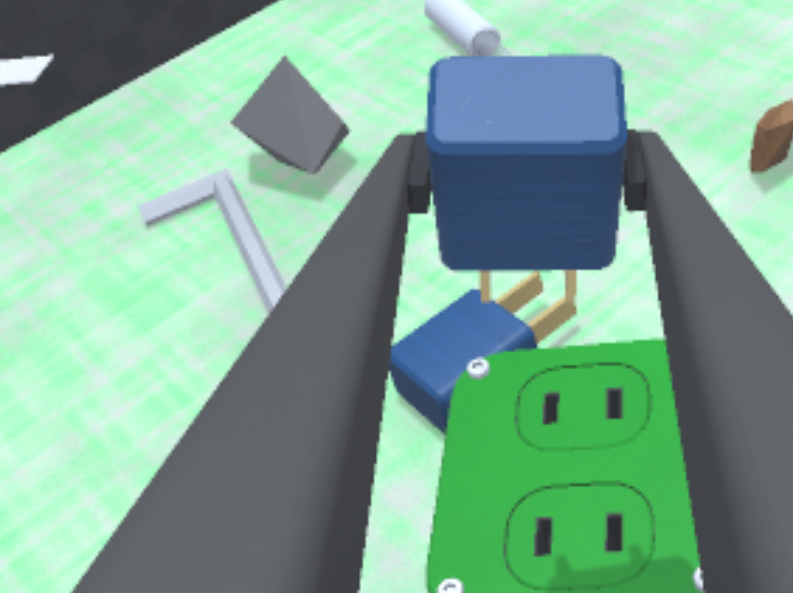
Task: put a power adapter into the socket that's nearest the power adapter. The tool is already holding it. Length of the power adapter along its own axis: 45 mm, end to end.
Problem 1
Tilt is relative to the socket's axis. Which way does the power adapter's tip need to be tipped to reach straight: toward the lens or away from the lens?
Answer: Toward the lens, by 18°.
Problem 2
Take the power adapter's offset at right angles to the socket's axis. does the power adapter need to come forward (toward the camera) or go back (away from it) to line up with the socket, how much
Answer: forward, 2.9 mm
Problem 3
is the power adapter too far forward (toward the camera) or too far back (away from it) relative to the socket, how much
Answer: too far back, 2.9 mm
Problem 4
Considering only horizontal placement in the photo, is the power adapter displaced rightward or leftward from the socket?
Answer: It's displaced rightward.
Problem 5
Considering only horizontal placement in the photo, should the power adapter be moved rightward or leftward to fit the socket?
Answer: It should be moved leftward.
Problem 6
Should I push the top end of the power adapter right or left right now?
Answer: Left
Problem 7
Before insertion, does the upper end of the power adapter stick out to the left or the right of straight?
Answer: right
